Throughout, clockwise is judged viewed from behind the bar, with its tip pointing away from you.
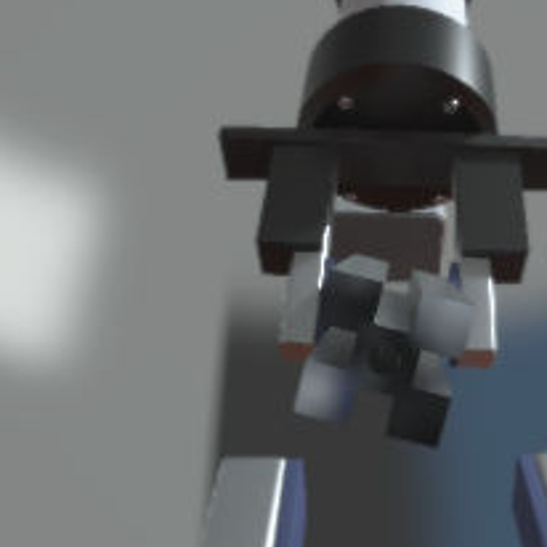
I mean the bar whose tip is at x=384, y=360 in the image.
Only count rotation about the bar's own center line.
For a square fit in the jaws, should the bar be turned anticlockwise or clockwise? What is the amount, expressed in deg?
13° clockwise
